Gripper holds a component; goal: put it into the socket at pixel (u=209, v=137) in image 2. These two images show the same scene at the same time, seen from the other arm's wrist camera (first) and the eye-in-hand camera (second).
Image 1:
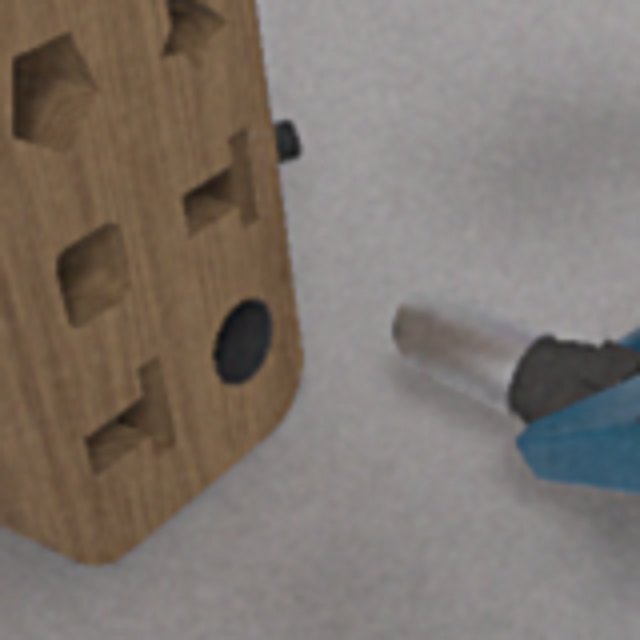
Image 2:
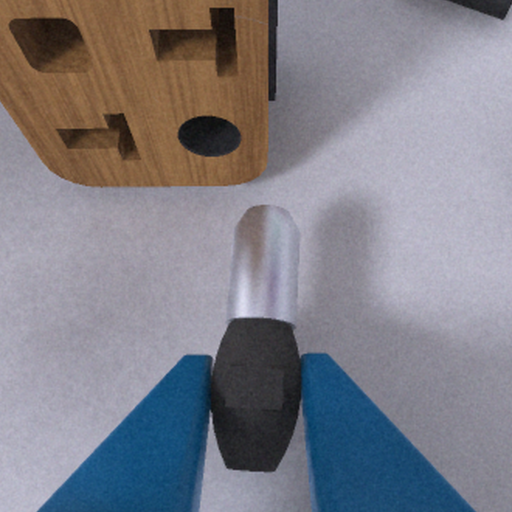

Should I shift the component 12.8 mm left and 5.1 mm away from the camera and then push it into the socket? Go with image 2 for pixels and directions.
No. Tilt the component's tail end 4° right and 5° toward the camera, pivoting on its tip. Then make that move, and push it straight in.
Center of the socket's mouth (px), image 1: (244, 342)
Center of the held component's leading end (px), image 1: (411, 318)
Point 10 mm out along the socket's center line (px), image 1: (294, 360)
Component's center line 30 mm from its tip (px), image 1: (572, 394)
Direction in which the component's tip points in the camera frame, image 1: [-0.80, -0.41, 0.44]
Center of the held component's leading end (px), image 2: (268, 215)
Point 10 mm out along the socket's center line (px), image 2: (208, 174)
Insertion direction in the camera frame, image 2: [-0.01, -0.93, 0.38]
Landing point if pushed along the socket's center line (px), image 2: (266, 124)
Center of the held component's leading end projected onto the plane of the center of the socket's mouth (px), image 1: (292, 280)
